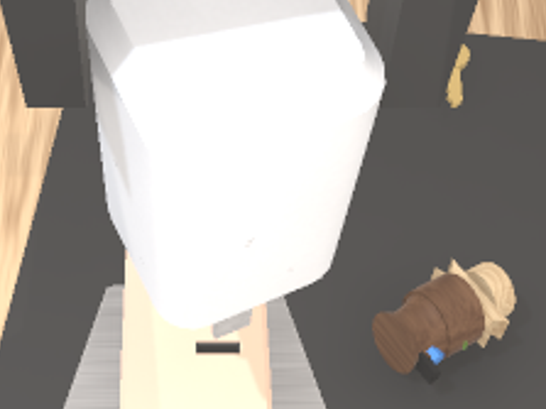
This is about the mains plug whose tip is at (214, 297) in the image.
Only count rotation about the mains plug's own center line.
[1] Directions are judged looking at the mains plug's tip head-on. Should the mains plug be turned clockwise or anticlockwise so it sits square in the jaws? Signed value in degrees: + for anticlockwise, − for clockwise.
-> 24
